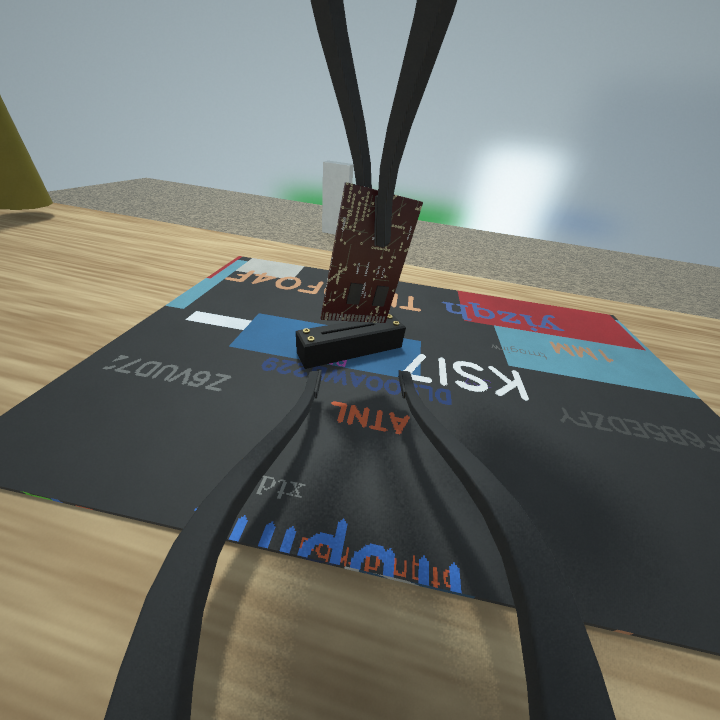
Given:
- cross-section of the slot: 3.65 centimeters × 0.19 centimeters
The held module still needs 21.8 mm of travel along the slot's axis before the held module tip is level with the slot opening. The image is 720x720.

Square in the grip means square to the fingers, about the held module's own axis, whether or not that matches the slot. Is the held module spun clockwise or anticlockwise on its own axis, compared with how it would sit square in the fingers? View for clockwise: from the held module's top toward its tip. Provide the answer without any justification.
clockwise

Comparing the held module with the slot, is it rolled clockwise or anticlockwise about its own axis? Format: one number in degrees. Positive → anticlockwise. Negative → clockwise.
-6

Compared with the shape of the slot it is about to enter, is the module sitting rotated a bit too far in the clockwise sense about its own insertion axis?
Yes

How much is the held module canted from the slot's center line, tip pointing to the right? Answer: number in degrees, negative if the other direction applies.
-8

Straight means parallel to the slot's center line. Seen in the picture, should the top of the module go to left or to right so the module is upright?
left

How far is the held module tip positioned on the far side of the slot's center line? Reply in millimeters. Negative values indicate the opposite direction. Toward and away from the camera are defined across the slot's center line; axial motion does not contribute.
-27

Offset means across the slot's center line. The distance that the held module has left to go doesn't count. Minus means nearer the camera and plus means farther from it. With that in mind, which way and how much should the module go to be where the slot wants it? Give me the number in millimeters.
+27 mm

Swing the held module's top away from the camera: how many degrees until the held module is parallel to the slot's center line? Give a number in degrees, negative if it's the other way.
-6

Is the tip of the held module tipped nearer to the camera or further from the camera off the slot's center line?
nearer

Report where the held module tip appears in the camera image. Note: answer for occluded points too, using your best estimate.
(354, 321)

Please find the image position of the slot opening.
(349, 328)

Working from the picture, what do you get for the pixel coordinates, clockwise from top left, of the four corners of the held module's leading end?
(320, 318), (384, 321), (385, 323), (321, 320)

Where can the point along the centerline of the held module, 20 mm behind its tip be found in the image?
(363, 284)

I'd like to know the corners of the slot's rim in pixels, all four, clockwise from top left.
(321, 332), (373, 323), (375, 324), (322, 334)

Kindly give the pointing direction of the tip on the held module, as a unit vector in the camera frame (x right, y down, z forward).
[-0.23, 0.82, 0.53]

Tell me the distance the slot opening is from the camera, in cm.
18.8 cm

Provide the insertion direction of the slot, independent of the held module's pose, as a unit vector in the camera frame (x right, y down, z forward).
[-0.09, 0.78, 0.62]

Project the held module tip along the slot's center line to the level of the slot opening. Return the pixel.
(351, 354)

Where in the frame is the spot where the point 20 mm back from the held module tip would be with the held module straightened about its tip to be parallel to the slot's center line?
(357, 284)
